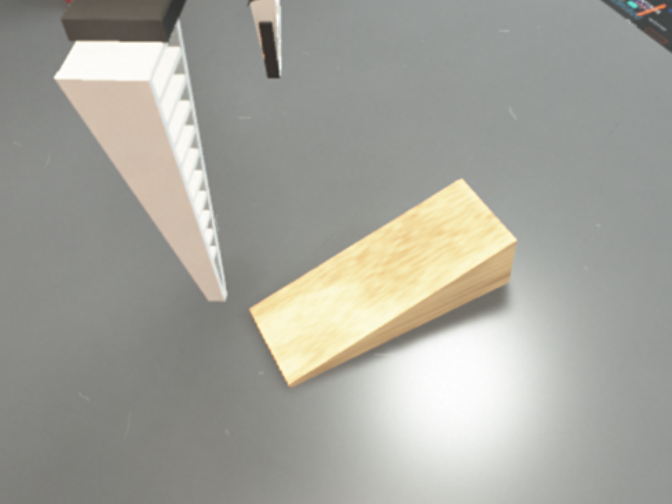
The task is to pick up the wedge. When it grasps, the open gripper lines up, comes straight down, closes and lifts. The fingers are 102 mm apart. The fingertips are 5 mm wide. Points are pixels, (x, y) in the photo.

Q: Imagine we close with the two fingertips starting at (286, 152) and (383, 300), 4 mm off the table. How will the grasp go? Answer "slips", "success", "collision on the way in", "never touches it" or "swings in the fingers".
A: collision on the way in
